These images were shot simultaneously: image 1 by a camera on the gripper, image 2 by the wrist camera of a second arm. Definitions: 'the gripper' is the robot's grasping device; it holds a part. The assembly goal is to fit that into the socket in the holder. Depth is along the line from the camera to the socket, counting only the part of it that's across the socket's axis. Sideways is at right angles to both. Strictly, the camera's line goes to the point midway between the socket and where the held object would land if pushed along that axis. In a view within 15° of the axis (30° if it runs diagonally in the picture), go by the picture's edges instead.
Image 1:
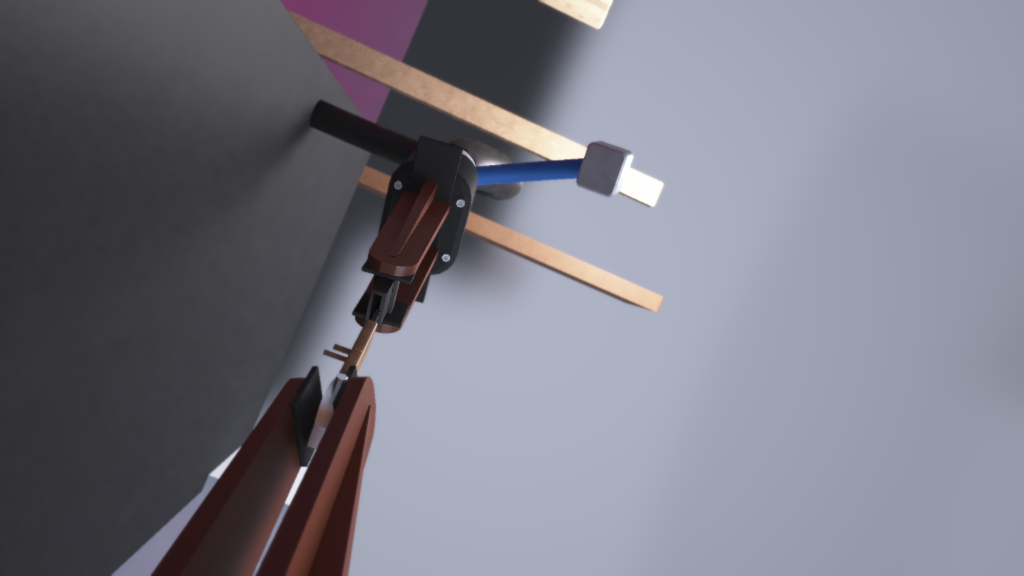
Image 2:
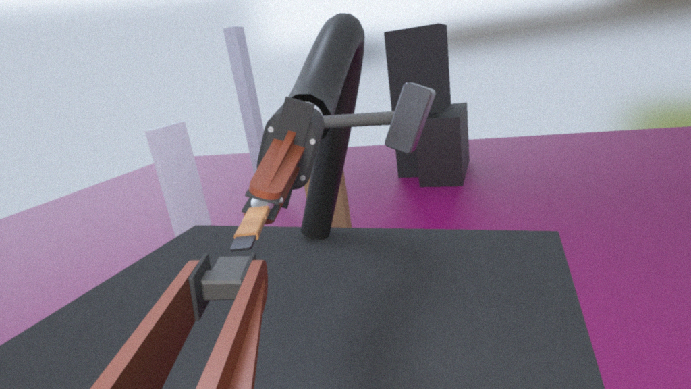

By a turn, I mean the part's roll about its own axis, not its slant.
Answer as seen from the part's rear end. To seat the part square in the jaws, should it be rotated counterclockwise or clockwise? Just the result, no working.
Counterclockwise

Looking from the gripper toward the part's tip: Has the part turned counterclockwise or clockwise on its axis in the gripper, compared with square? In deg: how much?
Clockwise, 23 degrees

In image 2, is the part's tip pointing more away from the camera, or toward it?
Toward
